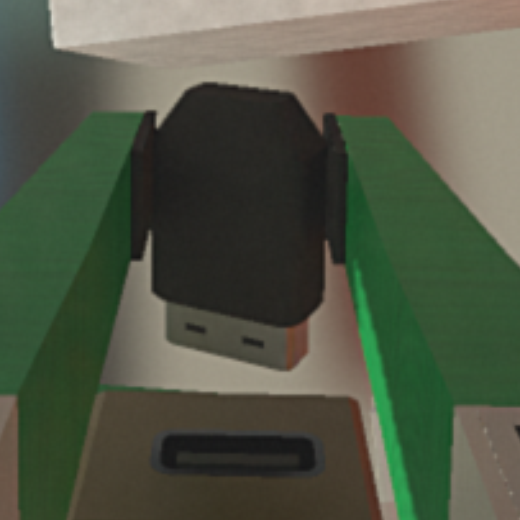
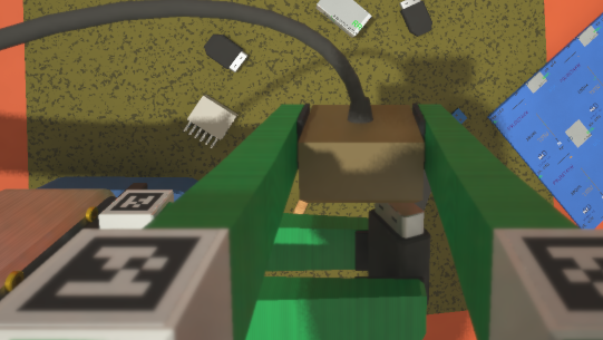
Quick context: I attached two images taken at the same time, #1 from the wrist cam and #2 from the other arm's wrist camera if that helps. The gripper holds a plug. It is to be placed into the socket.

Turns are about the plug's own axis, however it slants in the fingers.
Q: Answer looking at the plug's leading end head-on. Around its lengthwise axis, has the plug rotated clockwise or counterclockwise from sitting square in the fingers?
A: counterclockwise
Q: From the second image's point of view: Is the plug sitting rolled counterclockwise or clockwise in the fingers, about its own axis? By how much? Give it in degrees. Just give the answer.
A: counterclockwise, 25 degrees
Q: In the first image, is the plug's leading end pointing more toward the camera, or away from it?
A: away
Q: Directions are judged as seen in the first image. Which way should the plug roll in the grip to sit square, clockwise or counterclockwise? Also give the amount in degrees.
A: counterclockwise, 25 degrees
